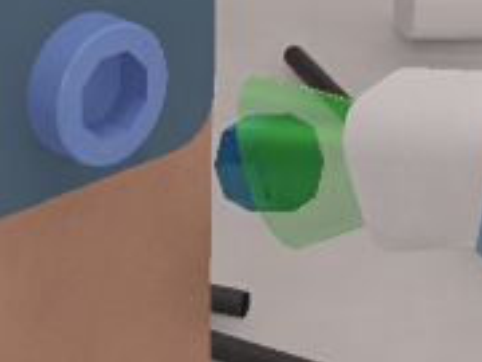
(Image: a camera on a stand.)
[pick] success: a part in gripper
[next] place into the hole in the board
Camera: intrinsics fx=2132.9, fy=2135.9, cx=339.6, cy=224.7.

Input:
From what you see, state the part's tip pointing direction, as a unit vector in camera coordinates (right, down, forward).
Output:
[-0.76, 0.00, 0.65]
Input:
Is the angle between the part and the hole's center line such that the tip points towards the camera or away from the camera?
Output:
Away
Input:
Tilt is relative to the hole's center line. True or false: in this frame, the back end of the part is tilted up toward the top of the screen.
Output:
True
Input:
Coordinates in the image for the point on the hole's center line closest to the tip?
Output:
(255, 154)
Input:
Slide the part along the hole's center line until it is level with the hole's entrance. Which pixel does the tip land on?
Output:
(105, 104)
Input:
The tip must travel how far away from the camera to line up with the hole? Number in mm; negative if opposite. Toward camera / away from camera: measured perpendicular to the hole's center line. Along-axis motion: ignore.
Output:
1.2
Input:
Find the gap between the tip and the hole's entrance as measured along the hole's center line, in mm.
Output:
30.3
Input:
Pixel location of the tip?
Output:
(245, 163)
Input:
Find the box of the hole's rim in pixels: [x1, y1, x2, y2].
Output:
[81, 51, 146, 139]
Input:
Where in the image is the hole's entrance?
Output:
(114, 96)
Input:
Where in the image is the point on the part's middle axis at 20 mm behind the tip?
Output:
(350, 161)
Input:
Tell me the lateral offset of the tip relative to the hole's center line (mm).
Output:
2.2
